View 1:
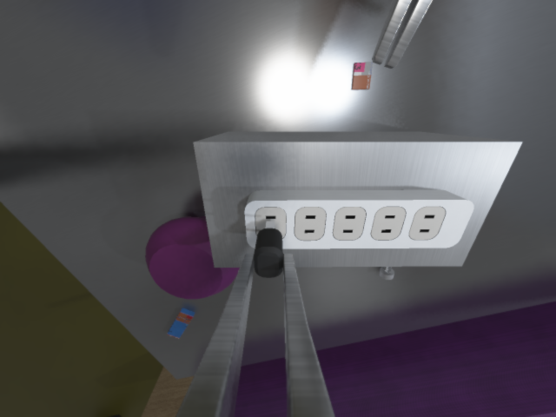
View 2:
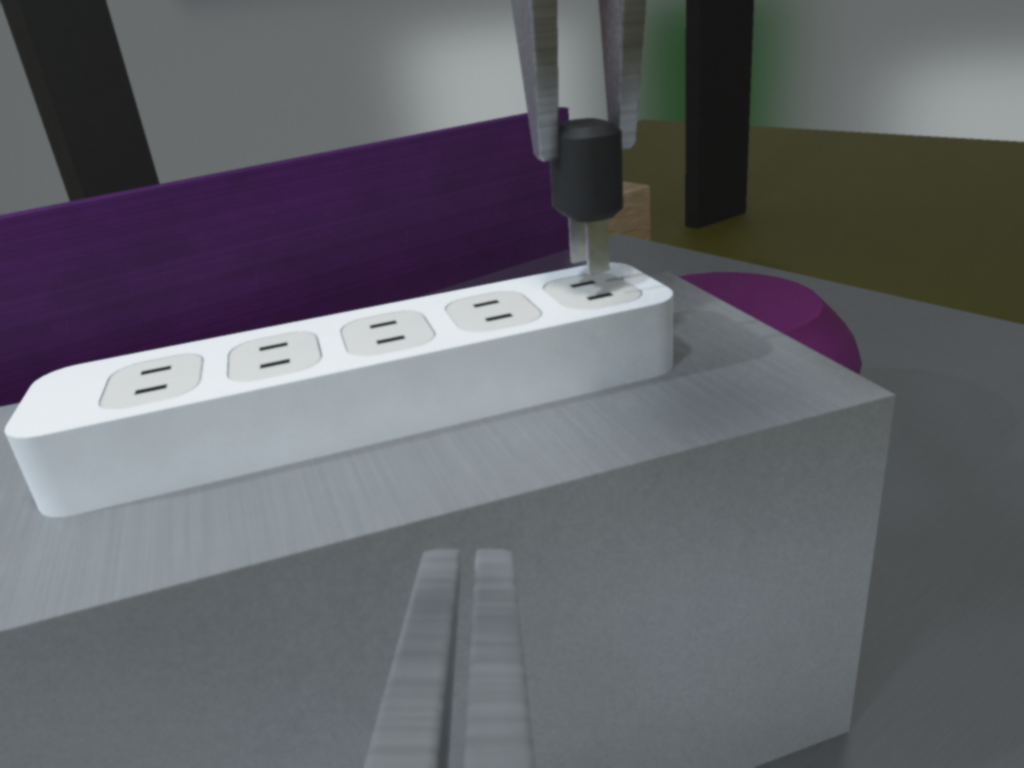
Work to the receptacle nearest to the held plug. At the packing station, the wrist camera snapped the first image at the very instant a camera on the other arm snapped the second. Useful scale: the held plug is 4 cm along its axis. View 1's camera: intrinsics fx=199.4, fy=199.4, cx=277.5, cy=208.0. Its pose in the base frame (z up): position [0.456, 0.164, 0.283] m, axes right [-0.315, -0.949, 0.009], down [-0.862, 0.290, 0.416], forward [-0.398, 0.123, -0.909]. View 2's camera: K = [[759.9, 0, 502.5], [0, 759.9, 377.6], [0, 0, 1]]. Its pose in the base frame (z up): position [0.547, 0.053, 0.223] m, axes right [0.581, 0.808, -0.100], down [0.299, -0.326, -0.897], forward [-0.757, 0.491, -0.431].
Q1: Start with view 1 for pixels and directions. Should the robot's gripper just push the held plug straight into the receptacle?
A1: Yes. It's lined up and straight, so slide it straight in.
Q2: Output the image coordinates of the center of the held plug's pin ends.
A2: [270, 229]
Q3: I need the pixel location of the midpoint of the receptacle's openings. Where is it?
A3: [270, 224]
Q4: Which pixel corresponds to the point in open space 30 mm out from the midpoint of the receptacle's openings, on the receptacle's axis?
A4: [269, 247]
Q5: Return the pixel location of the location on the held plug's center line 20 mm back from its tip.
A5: [269, 244]
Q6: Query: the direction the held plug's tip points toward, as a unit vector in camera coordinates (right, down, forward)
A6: [0.00, -0.41, 0.91]
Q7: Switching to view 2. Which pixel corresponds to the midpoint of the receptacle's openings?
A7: [591, 290]
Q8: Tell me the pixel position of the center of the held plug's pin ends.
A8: [589, 267]
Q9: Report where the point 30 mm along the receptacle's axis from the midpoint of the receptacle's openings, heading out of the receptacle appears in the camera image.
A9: [585, 188]
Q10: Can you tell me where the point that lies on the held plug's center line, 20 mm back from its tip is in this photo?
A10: [586, 198]
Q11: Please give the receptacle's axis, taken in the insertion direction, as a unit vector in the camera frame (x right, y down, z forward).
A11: [0.10, 0.90, 0.43]
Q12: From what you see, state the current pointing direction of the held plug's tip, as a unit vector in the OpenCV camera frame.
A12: [0.09, 0.90, 0.43]
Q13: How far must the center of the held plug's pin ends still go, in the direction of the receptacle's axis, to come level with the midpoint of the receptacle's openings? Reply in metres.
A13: 0.0070 m
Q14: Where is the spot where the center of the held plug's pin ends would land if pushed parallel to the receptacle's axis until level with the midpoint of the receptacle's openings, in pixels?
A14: [590, 290]
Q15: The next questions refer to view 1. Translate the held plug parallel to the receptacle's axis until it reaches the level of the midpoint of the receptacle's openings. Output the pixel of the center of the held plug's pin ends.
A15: [270, 224]
